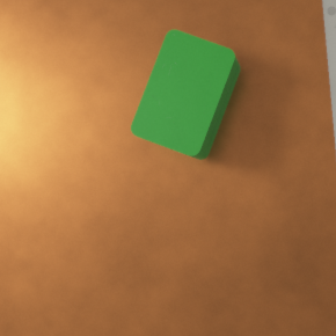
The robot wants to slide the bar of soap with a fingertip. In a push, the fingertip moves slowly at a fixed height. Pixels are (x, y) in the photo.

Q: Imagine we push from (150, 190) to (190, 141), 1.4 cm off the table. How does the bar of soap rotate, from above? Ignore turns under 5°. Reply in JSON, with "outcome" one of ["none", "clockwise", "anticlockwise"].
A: {"outcome": "anticlockwise"}
